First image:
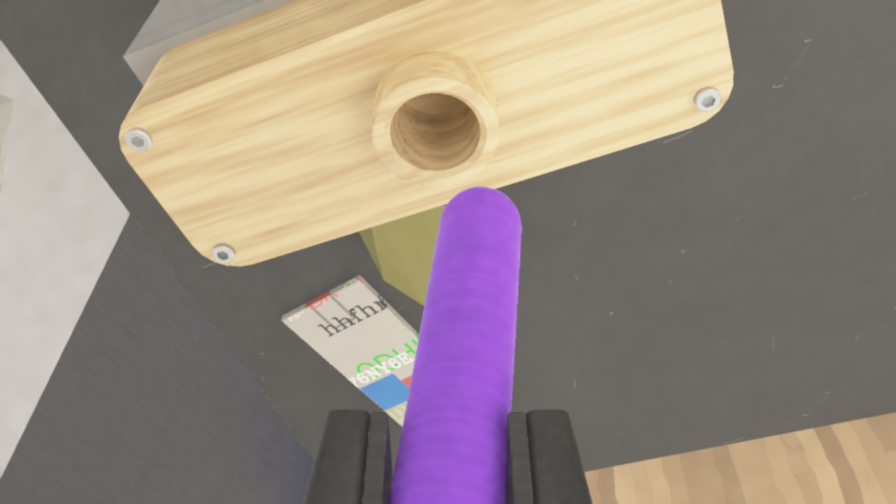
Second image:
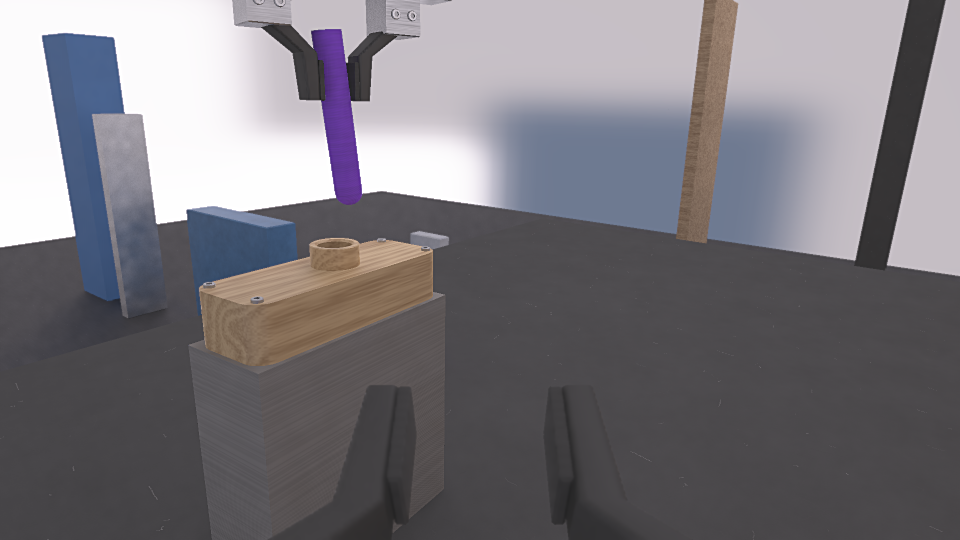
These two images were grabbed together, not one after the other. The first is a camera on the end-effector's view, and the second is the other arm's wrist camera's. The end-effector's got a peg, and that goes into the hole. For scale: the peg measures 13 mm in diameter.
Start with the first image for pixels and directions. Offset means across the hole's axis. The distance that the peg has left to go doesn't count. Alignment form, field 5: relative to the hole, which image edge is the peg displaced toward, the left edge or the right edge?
Right edge
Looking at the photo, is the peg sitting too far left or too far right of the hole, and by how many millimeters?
Too far right, 8.1 mm
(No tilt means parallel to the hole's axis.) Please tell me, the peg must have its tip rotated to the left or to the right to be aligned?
To the left.
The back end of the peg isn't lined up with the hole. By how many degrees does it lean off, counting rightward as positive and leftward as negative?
-6°
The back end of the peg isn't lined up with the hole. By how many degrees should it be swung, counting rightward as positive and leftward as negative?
+6°
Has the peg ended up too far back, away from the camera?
Yes
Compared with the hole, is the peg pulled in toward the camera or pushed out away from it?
Pushed out
